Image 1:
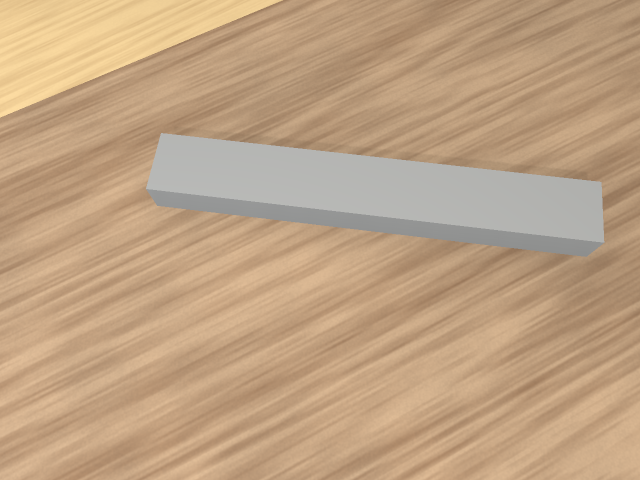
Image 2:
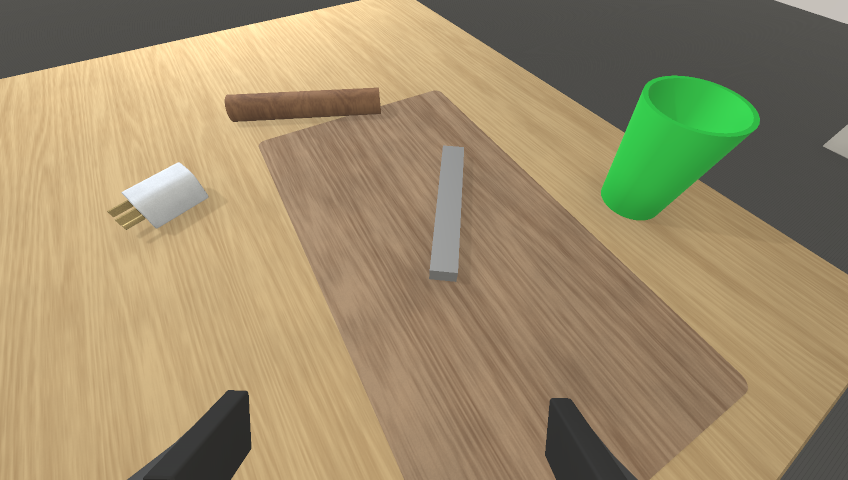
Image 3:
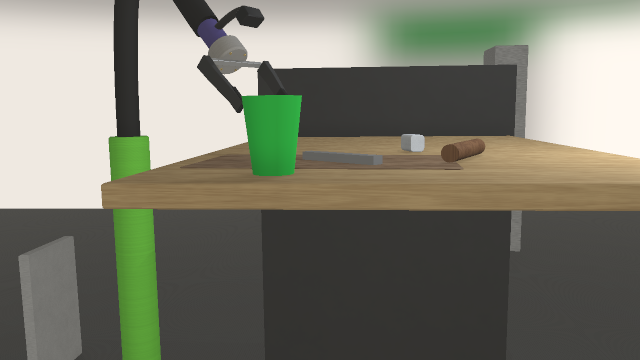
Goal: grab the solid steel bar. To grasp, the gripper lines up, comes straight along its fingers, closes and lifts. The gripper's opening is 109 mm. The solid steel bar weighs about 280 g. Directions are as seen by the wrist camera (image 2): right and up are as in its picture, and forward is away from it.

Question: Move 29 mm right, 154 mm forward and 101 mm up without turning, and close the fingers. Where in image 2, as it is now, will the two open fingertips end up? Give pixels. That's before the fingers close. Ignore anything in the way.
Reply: (381, 197) and (515, 200)

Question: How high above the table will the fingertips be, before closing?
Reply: 18 mm

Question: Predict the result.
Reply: It's held firmly, and lifts cleanly.
